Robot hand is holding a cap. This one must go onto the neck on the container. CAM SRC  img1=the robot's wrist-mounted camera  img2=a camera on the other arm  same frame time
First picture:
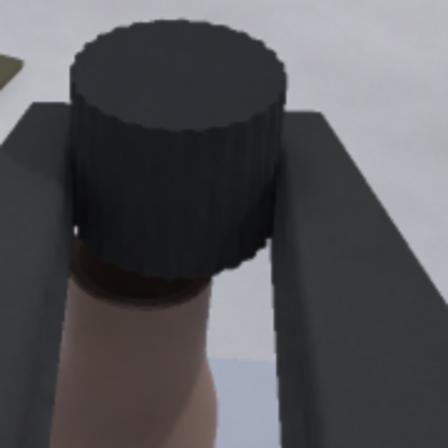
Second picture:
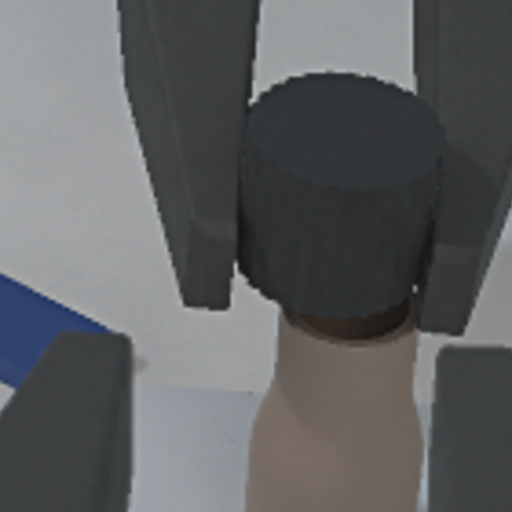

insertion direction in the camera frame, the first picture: [-0.03, 0.84, 0.54]
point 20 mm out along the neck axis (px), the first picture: (150, 110)
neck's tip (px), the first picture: (139, 258)
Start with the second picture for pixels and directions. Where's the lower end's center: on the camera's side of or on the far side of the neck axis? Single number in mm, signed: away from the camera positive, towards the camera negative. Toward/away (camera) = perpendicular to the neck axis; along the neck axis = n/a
0.0
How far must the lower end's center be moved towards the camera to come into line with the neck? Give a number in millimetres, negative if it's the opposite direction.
0.0
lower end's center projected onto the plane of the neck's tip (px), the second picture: (323, 299)
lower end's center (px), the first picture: (173, 214)
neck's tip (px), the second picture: (351, 302)
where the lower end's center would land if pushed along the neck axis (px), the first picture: (168, 260)
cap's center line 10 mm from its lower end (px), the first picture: (175, 139)
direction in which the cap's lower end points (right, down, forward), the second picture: [-0.06, 0.75, 0.66]
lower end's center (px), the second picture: (327, 256)
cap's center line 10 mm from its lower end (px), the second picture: (337, 188)
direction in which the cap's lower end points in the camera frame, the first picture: [0.01, 0.85, 0.53]
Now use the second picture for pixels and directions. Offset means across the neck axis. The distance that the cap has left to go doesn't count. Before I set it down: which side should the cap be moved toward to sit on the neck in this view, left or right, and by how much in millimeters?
Right, 3.3 millimeters
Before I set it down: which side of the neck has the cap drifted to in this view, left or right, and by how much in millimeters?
Left, 3.3 millimeters
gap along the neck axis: 6.6 mm
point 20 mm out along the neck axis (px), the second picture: (365, 166)
